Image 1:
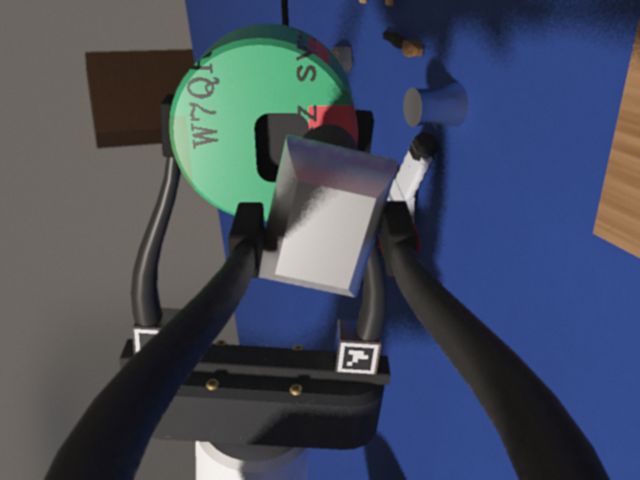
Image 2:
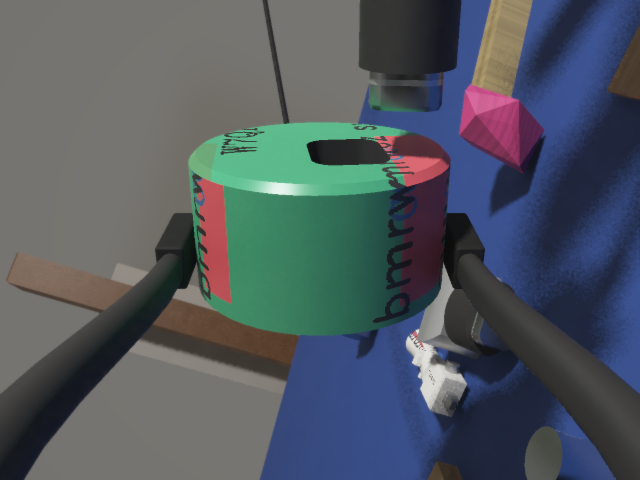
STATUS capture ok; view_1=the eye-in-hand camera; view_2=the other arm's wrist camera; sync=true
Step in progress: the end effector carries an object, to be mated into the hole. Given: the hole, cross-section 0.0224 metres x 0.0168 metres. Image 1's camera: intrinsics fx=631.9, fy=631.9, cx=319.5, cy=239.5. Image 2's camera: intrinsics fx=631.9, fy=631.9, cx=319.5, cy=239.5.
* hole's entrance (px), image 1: [282, 148]
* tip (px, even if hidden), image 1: [323, 162]
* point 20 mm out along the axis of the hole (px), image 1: [278, 171]
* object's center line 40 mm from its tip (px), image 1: [323, 219]
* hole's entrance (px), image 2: [346, 151]
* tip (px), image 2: [405, 102]
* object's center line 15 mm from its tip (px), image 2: [409, 29]
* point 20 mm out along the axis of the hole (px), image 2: [347, 57]
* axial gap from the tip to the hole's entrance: 10.4 mm
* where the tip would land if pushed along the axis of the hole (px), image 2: [403, 150]
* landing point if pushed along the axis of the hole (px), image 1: [322, 150]
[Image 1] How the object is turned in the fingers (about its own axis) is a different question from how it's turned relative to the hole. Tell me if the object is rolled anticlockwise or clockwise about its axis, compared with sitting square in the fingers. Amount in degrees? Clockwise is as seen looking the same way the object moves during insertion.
clockwise, 14°
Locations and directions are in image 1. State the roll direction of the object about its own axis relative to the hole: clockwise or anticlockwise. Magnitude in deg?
clockwise, 14°
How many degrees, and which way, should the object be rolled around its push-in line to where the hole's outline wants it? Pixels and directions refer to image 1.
14° counterclockwise.
